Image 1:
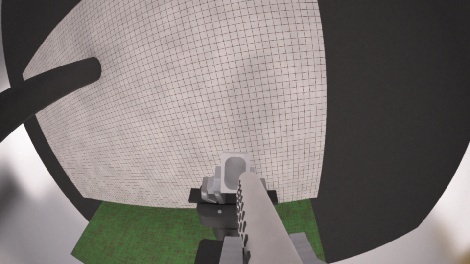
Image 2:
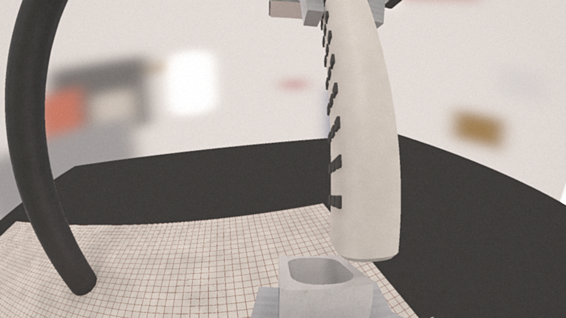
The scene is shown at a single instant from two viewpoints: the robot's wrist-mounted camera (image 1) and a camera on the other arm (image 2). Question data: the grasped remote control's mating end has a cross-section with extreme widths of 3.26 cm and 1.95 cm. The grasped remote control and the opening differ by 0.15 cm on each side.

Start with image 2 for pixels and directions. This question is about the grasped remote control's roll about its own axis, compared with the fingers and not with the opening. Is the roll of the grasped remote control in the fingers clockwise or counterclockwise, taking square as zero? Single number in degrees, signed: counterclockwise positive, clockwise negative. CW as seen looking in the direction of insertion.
-6.2

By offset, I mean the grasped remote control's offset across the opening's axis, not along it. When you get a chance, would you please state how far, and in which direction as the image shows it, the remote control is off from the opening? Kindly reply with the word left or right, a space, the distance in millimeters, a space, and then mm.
right 15 mm

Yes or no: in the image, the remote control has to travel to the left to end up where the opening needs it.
Yes

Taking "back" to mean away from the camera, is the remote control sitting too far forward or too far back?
too far forward

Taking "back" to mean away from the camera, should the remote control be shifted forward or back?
back

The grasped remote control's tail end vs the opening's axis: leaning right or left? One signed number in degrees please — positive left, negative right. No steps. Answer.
-0.4

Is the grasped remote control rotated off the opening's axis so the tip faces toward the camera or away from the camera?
away

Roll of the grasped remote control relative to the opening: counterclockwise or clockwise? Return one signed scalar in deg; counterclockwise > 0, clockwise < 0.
-6.2

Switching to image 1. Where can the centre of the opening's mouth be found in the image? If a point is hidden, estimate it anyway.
(235, 173)

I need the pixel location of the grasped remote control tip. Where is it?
(247, 186)

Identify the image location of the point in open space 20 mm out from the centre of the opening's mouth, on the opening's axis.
(235, 178)

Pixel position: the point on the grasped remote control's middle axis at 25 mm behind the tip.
(249, 196)

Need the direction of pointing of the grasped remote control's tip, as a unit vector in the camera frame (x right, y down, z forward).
[-0.01, -0.03, 1.00]

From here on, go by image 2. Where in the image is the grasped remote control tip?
(360, 248)

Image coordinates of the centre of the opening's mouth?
(317, 268)

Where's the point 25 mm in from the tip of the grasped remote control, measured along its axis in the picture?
(362, 177)

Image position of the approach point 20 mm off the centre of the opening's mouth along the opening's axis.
(319, 218)

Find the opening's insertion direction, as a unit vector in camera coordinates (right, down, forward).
[-0.03, 0.98, -0.22]

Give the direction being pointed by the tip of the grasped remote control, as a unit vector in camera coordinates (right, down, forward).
[-0.02, 0.99, -0.16]

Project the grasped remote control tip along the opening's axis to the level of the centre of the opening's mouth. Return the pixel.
(358, 274)

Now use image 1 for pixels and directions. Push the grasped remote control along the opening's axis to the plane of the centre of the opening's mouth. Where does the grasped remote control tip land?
(246, 184)
